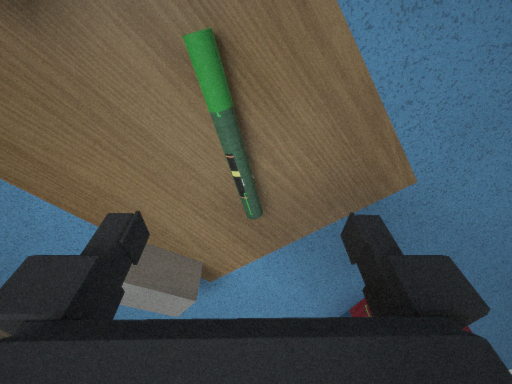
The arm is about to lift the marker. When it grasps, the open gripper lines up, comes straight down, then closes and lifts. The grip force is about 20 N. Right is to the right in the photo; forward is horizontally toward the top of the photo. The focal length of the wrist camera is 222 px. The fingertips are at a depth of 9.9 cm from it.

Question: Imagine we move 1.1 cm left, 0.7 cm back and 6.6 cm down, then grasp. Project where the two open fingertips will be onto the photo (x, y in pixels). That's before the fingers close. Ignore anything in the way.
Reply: (167, 157) and (296, 159)

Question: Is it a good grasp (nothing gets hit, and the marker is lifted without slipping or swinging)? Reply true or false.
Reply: false

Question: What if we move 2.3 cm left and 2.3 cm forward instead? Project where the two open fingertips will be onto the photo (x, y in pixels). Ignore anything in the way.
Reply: (63, 182) and (301, 185)

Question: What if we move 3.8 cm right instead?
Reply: (232, 221) and (427, 222)
